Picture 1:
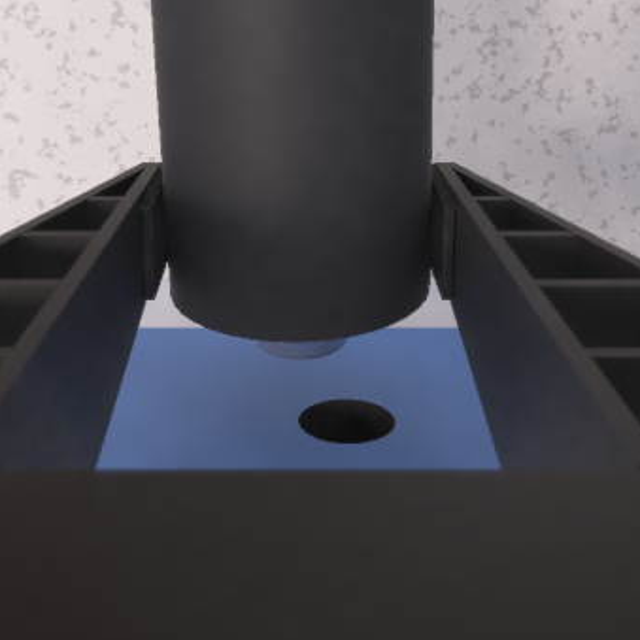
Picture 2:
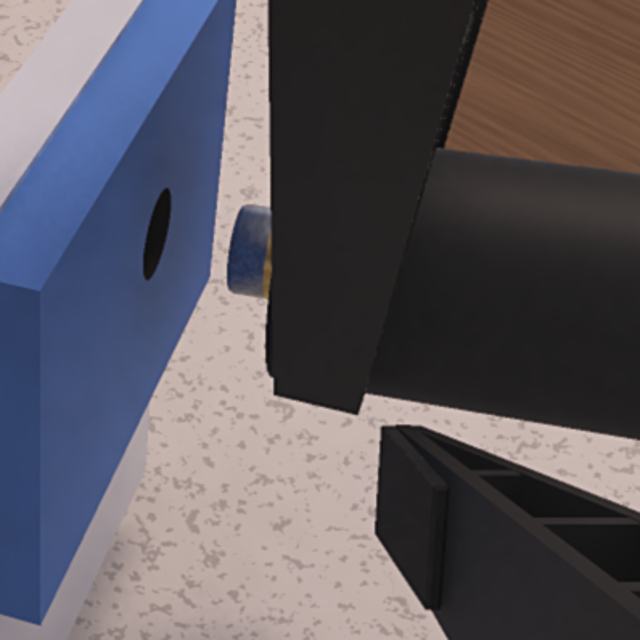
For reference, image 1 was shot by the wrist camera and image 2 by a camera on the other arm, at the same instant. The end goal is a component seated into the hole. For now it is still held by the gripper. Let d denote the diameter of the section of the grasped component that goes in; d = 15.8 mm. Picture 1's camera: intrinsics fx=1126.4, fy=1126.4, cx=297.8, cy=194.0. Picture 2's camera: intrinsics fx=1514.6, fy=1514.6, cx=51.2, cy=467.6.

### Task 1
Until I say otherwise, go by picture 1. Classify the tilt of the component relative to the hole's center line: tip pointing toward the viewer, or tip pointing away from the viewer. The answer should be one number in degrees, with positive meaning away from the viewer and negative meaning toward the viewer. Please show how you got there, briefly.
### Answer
Tip at (301, 338)
50 mm back along its center line: (293, 43)
If it were straight, that would be at (301, 39)
The difference has a component of 2.9 px toward the viewer
At about 0.9 px/mm, that's 2.9 / 0.9 = 3.2 mm
Its rear end leans asin(3.2 / 50) = 4° that way, so its tip points away from the viewer
Answer: +4
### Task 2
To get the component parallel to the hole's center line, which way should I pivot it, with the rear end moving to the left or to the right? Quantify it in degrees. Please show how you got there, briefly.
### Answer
Tip at (301, 338)
50 mm back along its center line: (293, 43)
If it were straight, that would be at (301, 39)
The difference has a component of 7.4 px to the left
At about 6.5 px/mm, that's 7.4 / 6.5 = 1.1 mm
Its rear end leans asin(1.1 / 50) = 1° that way, so its tip points to the right
Answer: right, 1°
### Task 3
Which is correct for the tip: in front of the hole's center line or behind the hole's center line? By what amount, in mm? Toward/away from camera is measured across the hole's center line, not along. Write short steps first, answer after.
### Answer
Picture 1: tip at (301, 338), hole at (346, 420)
Picture 2: tip at (237, 248), hole at (157, 234)
Let g be the gap along the axis, d the offset away from picture 1's camera, and s the offset to the right in picture 1
s ≈ -7.6 mm
In picture 1 it looks 13.2 mm out along the axis: 0.89 g + 0.45 d + 0.01 s = 13.2
In picture 2 it looks -0.5 mm across the axis (down is positive): 0.82 d + 0.57 s = -0.5
Solving: g = 12.6 mm, d = 4.7 mm
Answer: behind, 4.7 mm
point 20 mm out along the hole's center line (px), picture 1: (348, 307)
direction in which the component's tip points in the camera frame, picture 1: [0.02, 0.94, 0.33]
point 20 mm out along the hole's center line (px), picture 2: (270, 259)
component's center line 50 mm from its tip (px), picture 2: (531, 292)
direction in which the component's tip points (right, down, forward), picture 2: [-0.94, -0.18, 0.27]
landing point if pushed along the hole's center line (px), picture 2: (168, 233)
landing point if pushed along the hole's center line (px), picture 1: (301, 407)
